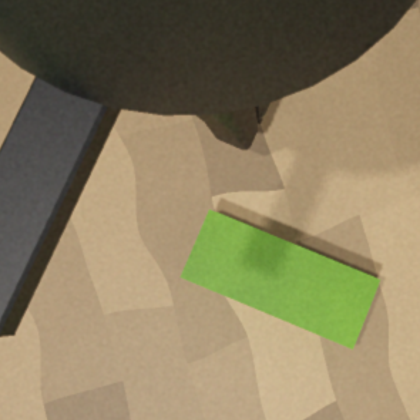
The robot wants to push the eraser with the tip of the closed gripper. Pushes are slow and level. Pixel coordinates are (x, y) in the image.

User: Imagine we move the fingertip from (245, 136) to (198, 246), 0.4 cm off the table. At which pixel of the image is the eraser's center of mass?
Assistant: (280, 279)

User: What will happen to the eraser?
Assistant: It slides, and turns counterclockwise by about 30° (seen from above).
